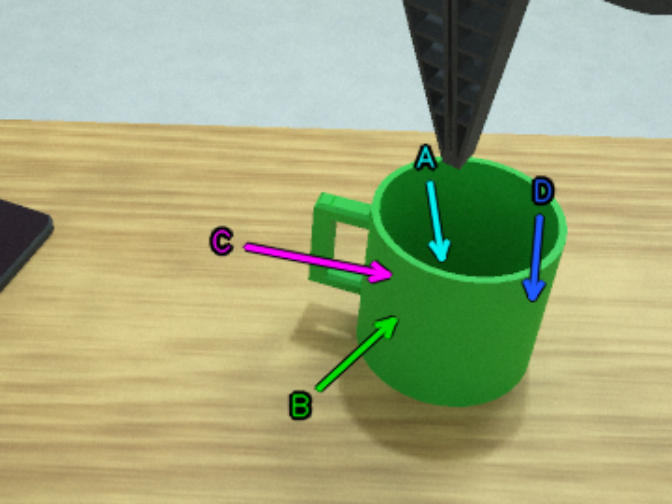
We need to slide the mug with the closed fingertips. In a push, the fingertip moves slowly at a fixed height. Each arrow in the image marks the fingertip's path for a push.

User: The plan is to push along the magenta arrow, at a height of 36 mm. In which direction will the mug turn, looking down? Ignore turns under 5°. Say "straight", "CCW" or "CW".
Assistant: straight
